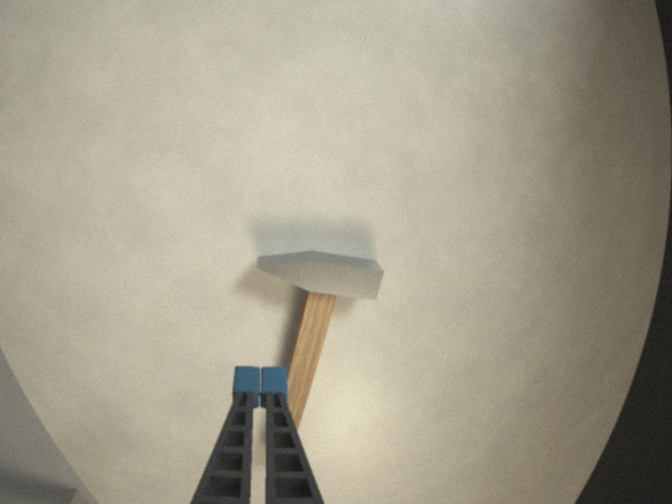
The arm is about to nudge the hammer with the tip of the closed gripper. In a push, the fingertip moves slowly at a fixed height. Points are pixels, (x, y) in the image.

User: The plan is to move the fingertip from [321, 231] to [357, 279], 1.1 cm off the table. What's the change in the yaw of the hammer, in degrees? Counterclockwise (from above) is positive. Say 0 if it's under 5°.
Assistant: -13
